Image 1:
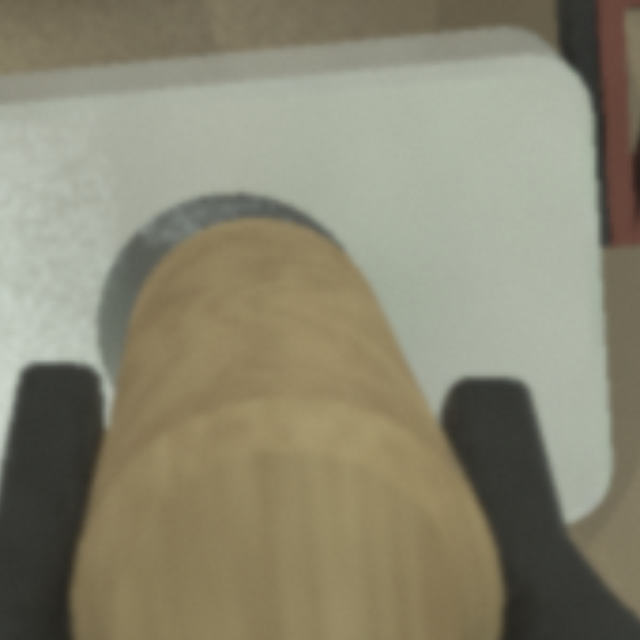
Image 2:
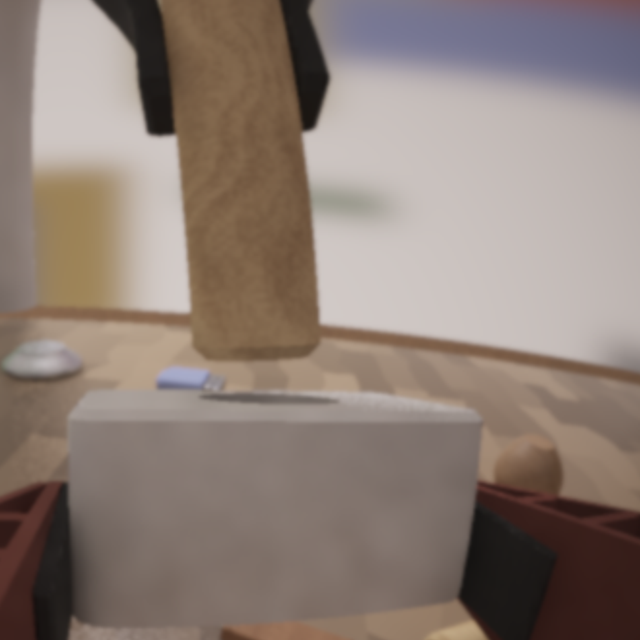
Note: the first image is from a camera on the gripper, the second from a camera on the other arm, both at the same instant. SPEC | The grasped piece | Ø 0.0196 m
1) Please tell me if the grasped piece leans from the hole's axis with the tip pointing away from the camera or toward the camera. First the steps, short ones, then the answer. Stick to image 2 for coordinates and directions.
Tip at [257, 357]
50 mm back along its center line: [228, 52]
If it were straight, that would be at [246, 60]
The difference has a component of 9.3 px toward the camera
At about 3.04 px/mm, that's 9.3 / 3.04 = 3.1 mm
Its tail end leans asin(3.1 / 50) = 4° that way, so its tip points away from the camera
Final answer: away
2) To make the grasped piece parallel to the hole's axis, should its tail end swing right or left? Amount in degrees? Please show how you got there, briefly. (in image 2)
Tip at [257, 357]
50 mm back along its center line: [228, 52]
If it were straight, that would be at [246, 60]
The difference has a component of 16.8 px left
At about 6.13 px/mm, that's 16.8 / 6.13 = 2.7 mm
Its tail end leans asin(2.7 / 50) = 3° that way, so its tip points right
Final answer: right, 3 degrees
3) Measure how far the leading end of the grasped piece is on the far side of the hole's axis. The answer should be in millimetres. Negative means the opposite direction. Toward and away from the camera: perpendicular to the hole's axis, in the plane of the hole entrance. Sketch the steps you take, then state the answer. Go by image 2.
Image 2: tip at [257, 357], hole at [269, 398]
Image 1: tip at [255, 342], hole at [233, 329]
Let g be the gap along the axis, d the offset away from image 2's camera, and s the offset to the right in image 2
s ≈ -2.0 mm
In image 2 it looks 6.1 mm out along the axis: 1.0 g + 0.07 d = 6.1
In image 1 it looks 0.5 mm out along the axis: 0.23 g + 0.97 d + 0.06 s = 0.5
Solving: g = 6.2 mm, d = -0.8 mm
Final answer: -0.8
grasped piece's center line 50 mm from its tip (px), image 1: [274, 504]
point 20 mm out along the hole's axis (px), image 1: [218, 391]
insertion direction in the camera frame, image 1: [0.07, -0.26, 0.96]
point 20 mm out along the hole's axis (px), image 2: [269, 267]
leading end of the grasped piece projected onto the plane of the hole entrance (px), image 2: [256, 398]
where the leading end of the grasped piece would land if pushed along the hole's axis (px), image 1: [259, 324]
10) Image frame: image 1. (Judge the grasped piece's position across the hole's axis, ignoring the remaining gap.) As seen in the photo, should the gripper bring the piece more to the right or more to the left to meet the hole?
It should bring it more to the left.
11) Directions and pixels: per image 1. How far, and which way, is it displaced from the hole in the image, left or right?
2.1 mm right
